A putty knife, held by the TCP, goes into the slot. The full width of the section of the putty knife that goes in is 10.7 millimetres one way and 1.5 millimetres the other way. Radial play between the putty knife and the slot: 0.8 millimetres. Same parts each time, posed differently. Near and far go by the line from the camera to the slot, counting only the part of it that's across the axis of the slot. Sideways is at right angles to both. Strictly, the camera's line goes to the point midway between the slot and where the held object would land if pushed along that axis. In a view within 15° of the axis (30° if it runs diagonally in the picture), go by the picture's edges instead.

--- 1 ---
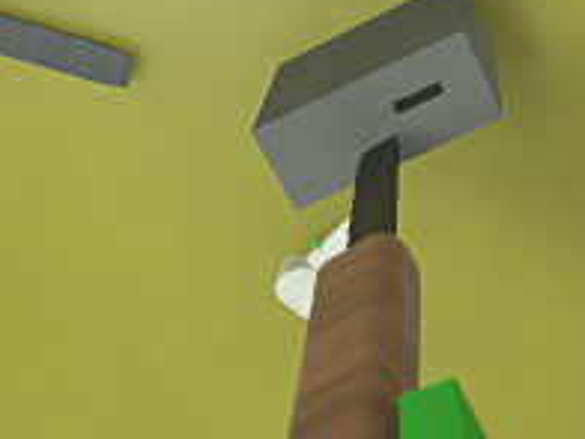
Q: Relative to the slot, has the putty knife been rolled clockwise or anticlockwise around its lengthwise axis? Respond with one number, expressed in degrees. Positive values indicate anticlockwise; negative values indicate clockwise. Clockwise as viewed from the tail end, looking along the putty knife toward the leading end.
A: 6
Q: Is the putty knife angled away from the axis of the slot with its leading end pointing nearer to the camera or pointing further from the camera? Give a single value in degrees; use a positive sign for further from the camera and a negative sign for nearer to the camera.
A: 1
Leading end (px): (379, 144)
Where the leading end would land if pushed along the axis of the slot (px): (379, 144)
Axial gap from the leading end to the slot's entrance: 1 mm

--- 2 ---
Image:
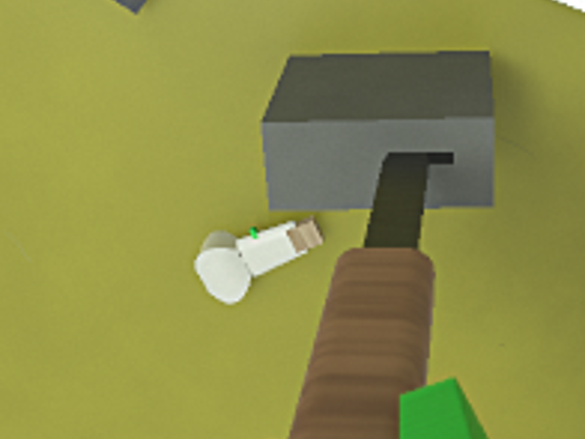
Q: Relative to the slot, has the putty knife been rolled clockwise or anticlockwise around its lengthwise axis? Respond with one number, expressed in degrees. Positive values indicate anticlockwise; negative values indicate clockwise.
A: -2
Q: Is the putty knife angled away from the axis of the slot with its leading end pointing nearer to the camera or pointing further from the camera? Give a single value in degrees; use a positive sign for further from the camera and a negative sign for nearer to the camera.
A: 2
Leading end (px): (407, 153)
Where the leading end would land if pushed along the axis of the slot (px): (407, 153)
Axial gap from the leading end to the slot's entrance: 1 mm

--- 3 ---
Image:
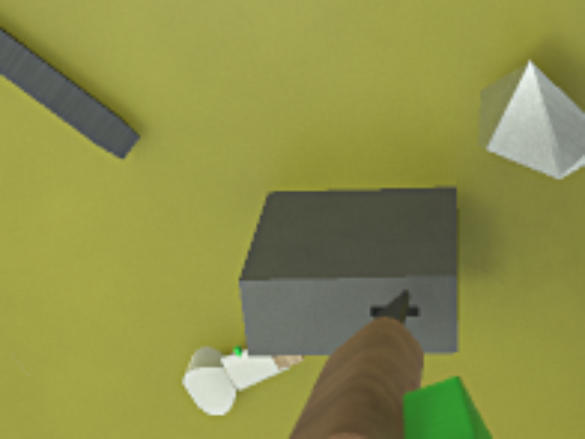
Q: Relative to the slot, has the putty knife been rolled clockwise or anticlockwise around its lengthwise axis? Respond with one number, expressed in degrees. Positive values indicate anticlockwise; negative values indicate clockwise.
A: 38
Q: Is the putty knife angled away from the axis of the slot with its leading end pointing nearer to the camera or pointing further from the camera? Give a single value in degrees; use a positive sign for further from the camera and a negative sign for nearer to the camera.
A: 19
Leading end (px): (393, 301)
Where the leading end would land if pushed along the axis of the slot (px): (394, 291)
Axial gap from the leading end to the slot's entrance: 5 mm

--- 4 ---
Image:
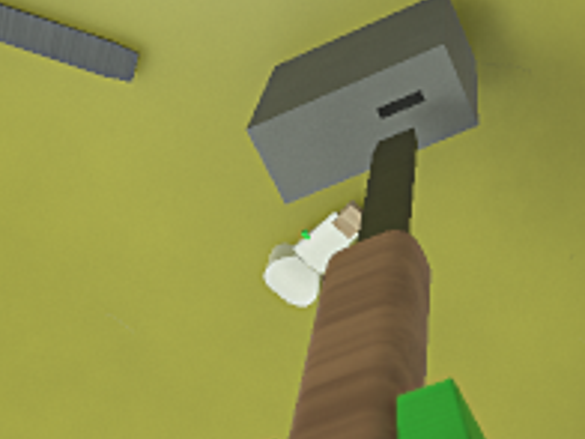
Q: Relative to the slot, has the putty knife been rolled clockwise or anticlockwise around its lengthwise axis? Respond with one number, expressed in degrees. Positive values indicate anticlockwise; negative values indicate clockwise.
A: 0
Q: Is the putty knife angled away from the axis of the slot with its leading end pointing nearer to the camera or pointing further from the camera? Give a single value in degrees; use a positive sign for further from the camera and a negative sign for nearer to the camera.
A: 0
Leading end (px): (396, 135)
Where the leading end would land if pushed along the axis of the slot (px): (400, 104)
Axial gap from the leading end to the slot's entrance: 22 mm

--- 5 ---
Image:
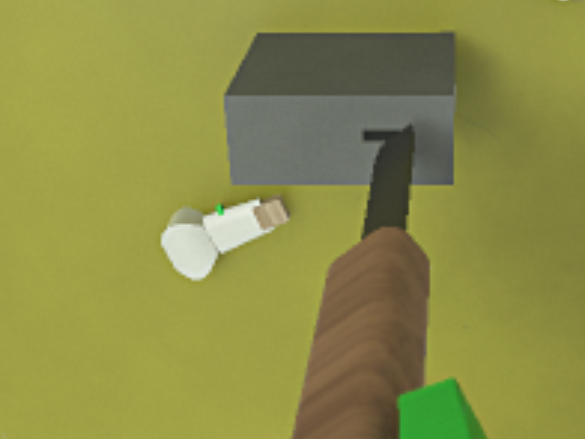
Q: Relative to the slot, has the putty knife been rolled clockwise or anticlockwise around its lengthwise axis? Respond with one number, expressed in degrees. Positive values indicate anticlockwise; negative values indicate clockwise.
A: 38
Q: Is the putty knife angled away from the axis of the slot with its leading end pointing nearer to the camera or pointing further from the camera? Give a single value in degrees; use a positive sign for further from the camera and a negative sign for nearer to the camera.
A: 0
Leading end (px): (396, 135)
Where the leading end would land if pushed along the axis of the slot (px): (397, 127)
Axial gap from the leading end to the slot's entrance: 6 mm

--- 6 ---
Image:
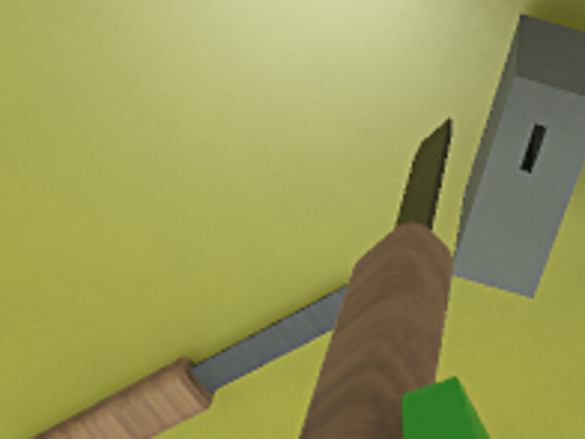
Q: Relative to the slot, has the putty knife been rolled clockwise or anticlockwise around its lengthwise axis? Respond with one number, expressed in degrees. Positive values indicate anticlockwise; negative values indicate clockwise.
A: -31
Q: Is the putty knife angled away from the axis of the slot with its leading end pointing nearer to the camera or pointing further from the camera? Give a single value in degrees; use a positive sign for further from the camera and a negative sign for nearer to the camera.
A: 0
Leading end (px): (436, 131)
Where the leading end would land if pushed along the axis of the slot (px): (440, 115)
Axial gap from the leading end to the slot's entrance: 10 mm

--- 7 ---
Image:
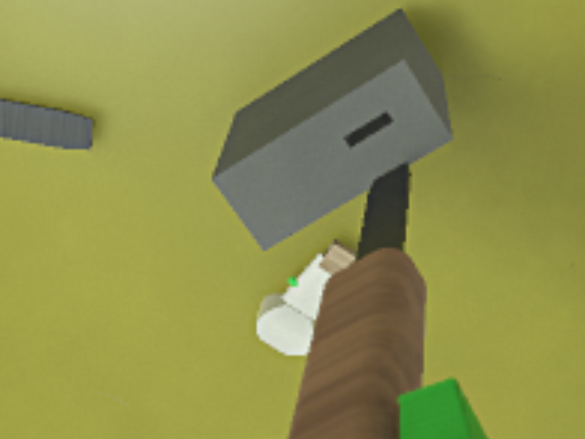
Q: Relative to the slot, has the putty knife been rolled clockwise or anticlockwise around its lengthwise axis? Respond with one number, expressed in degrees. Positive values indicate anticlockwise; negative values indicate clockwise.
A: -1
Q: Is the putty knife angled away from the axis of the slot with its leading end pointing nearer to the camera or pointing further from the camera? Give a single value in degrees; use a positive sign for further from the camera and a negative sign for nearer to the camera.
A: 2
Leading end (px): (391, 171)
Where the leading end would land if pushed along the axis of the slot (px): (391, 166)
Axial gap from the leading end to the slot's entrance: 4 mm

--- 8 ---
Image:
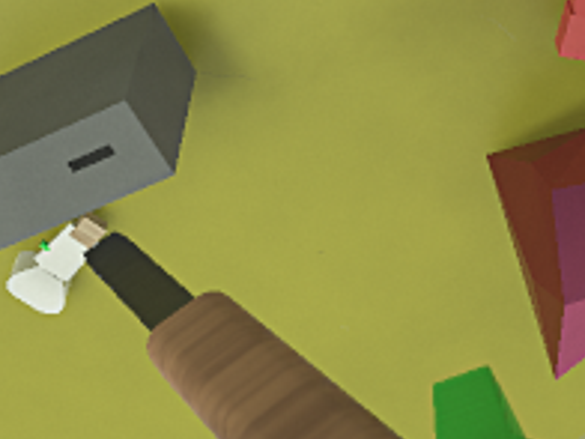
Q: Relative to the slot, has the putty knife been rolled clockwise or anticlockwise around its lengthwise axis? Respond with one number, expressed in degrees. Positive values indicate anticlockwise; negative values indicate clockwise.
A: 0
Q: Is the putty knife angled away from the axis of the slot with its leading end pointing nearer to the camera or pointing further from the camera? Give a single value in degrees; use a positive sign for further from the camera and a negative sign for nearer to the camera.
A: 27
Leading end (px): (99, 243)
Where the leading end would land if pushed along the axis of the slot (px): (114, 190)
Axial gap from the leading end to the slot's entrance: 23 mm
